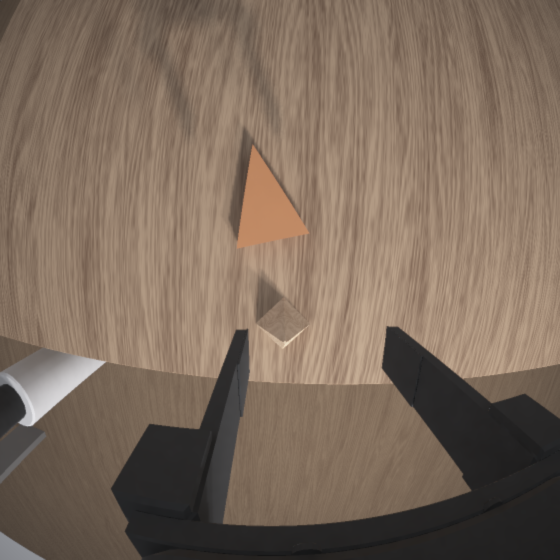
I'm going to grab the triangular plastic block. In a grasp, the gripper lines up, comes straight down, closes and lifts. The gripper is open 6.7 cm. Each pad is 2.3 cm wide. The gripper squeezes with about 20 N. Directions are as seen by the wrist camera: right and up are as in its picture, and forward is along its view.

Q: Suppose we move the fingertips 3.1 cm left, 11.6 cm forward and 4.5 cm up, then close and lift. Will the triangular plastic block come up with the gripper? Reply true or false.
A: false

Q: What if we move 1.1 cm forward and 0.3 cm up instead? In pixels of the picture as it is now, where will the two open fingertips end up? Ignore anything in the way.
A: [251, 339] and [377, 337]

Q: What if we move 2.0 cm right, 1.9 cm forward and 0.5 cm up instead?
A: [289, 334] and [404, 330]

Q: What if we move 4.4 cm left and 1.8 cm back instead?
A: [147, 356] and [299, 361]

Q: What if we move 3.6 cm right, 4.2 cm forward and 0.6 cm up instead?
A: [314, 325] and [412, 321]
